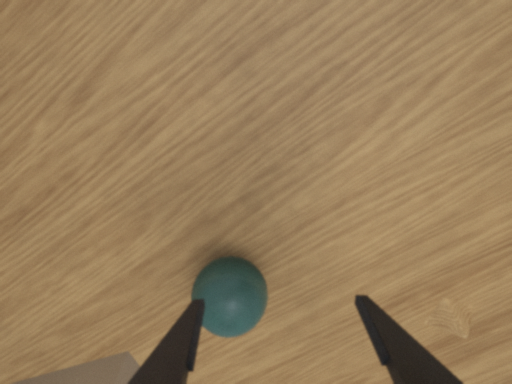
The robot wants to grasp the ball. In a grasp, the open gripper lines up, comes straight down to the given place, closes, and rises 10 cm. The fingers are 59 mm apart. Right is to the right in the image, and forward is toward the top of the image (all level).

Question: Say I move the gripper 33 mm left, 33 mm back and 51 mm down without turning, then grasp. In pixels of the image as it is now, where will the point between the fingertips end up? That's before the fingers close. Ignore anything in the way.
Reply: (214, 280)

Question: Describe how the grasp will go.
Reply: The fingers miss it, and close on air.

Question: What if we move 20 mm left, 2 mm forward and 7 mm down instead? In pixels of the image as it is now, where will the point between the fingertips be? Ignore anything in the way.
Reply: (230, 284)

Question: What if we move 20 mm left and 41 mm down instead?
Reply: (234, 242)
